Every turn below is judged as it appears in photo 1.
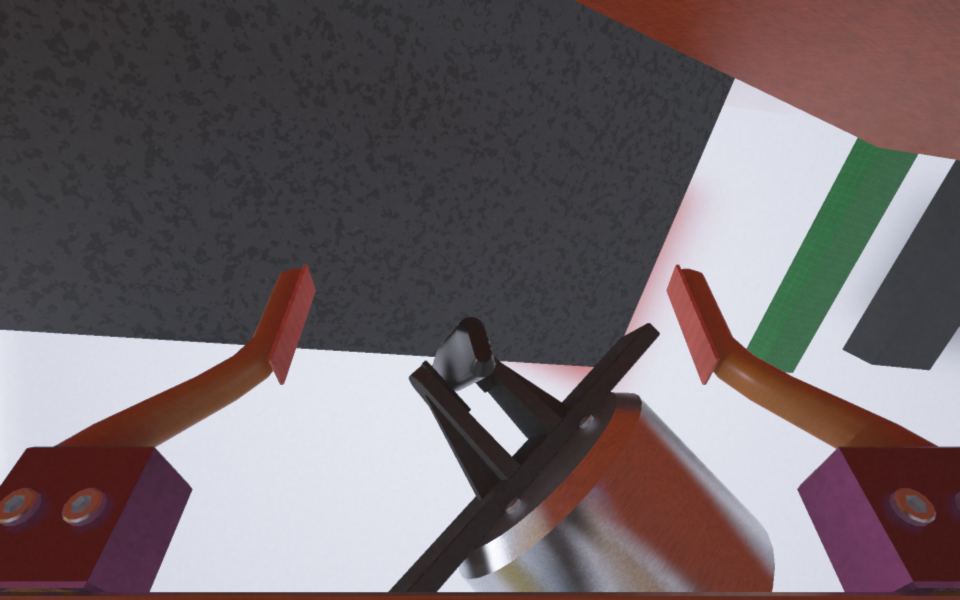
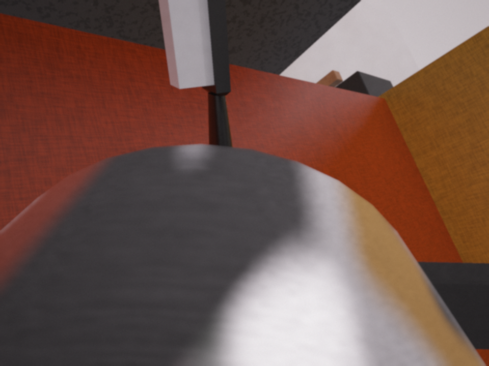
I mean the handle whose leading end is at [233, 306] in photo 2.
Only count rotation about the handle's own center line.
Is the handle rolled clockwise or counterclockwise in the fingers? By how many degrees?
Clockwise, 26°
